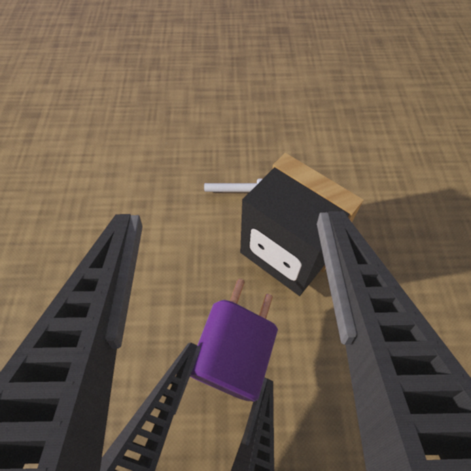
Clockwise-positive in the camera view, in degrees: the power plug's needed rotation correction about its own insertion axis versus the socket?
-26°
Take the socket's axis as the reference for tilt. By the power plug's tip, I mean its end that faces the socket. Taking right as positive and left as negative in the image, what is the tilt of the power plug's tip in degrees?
-20°
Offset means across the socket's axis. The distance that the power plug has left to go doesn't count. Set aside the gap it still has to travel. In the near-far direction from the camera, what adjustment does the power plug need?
Move it farther from the camera.
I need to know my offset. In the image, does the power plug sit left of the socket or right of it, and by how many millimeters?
Right of it, 4 mm
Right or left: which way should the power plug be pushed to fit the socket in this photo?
It should be pushed to the left.
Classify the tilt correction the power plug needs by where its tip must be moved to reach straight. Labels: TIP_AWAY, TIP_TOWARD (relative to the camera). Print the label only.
TIP_TOWARD
